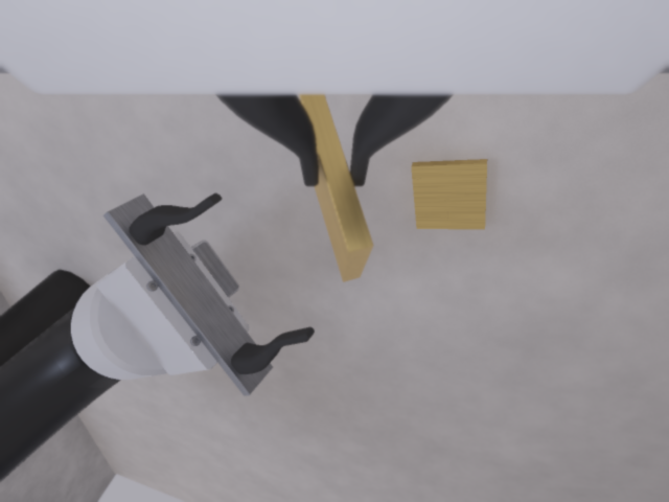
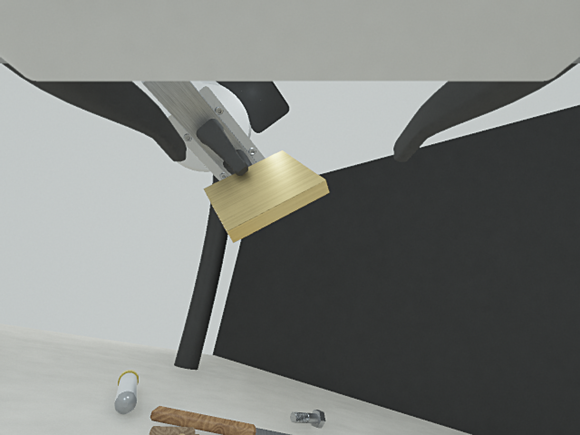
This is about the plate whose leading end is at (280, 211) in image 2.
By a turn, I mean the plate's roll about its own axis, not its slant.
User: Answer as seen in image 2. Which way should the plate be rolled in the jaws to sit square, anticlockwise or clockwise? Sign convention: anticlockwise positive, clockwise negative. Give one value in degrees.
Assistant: 16
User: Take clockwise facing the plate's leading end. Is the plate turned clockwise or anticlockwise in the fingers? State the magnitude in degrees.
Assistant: clockwise, 16°
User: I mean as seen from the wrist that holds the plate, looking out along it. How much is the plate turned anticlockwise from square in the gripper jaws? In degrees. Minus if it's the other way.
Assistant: 16
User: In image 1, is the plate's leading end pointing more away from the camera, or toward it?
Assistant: away
